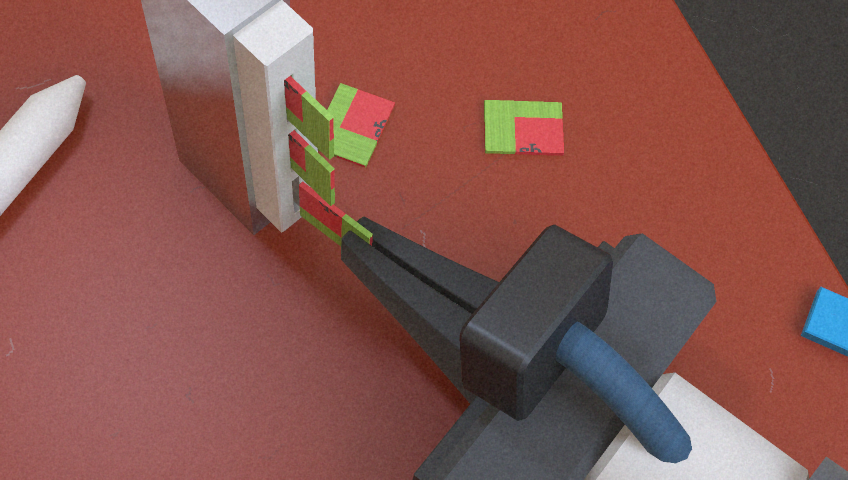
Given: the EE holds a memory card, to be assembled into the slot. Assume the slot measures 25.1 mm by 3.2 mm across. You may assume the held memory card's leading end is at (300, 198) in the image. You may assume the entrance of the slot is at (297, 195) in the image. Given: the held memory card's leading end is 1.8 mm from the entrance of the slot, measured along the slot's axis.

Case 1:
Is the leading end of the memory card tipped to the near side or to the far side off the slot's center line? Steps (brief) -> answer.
Leading end at (300, 198)
20 mm back along its center line: (343, 230)
If it were straight, that would be at (338, 235)
The difference has a component of 1.2 px to the far side
At about 0.92 px/mm, that's 1.2 / 0.92 = 1.3 mm
Its rear end leans asin(1.3 / 20) = 4° that way, so its leading end points to the near side
Final answer: Near side

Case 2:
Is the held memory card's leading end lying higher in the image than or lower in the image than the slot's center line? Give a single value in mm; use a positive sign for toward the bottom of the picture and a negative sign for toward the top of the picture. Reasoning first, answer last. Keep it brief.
Leading end at (300, 198), slot at (297, 195)
Gap along the axis ≈ 1.8 mm
Pushed straight in, it lands at (297, 195)
Its miss has a component of 0.4 px toward the top of the picture
Scale that way ≈ 2.79 px/mm
Offset = 0.4 / 2.79 = 0.1 mm
Final answer: -0.1

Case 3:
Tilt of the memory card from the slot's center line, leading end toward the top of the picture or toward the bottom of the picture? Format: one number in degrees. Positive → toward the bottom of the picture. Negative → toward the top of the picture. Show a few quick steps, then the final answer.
Leading end at (300, 198)
20 mm back along its center line: (343, 230)
If it were straight, that would be at (338, 235)
The difference has a component of 6.8 px toward the top of the picture
At about 2.82 px/mm, that's 6.8 / 2.82 = 2.4 mm
Its rear end leans asin(2.4 / 20) = 7° that way, so its leading end points toward the bottom of the picture
Final answer: 7
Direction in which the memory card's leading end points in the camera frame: [-0.78, -0.59, 0.20]
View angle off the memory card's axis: 72°
